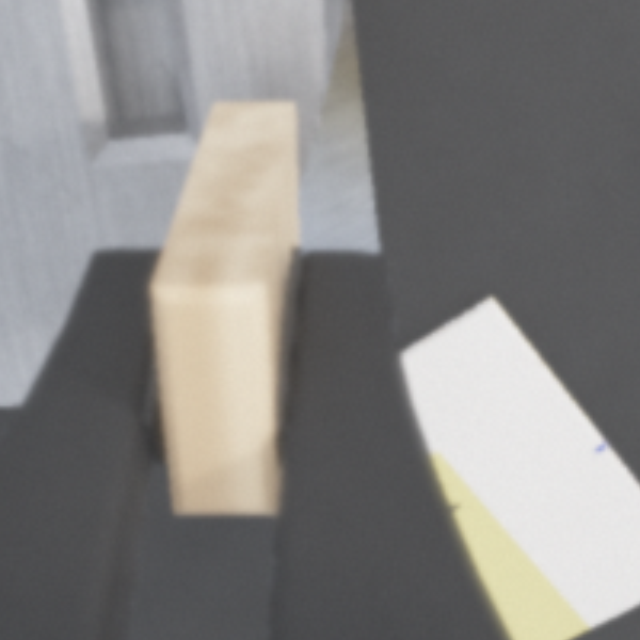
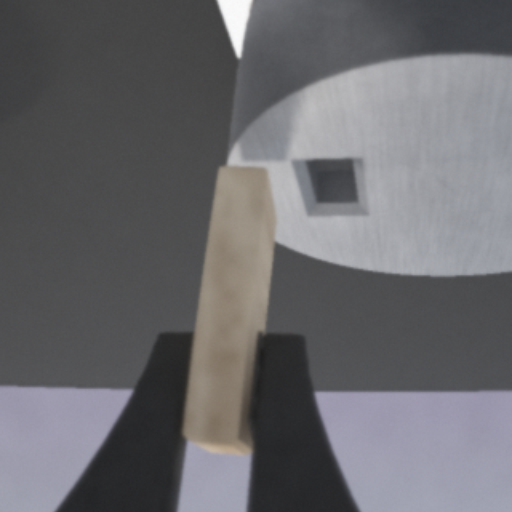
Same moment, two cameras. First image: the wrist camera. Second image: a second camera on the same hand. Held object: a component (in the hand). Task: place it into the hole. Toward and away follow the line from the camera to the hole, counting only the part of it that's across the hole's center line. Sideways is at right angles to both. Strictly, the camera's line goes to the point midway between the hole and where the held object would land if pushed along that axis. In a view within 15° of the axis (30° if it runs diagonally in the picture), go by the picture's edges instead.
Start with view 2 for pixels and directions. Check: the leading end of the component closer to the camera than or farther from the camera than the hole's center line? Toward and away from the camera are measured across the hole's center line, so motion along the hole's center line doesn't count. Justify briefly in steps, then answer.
View 2: tip at (250, 190), hole at (332, 189)
View 1: tip at (258, 189), hole at (129, 54)
Let g be the gap along the axis, d the offset away from view 2's camera, and s the offset to the right in view 2
s ≈ -14.4 mm
In view 2 it looks 0.4 mm out along the axis: 0.89 g + 0.46 d + 0.03 s = 0.4
In view 1 it looks 2.8 mm out along the axis: 0.34 g - 0.77 d + 0.54 s = 2.8
Solving: g = 6.5 mm, d = -10.8 mm
Final answer: closer
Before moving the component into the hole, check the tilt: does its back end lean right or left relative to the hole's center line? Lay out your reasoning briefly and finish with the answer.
Tip at (250, 190)
30 mm back along its center line: (229, 365)
If it were straight, that would be at (237, 366)
The difference has a component of 9.0 px left
At about 6.49 px/mm, that's 9.0 / 6.49 = 1.4 mm
Its back end leans asin(1.4 / 30) = 3° that way, so its tip points right
Final answer: left
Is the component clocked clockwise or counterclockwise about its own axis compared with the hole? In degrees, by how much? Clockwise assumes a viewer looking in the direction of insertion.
clockwise, 6°
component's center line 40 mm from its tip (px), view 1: (219, 391)
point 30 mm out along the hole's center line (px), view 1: (52, 157)
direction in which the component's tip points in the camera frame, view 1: [-0.06, -0.40, 0.91]
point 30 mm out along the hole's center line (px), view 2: (328, 346)
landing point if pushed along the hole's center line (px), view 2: (253, 156)
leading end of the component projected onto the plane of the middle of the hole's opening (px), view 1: (266, 165)
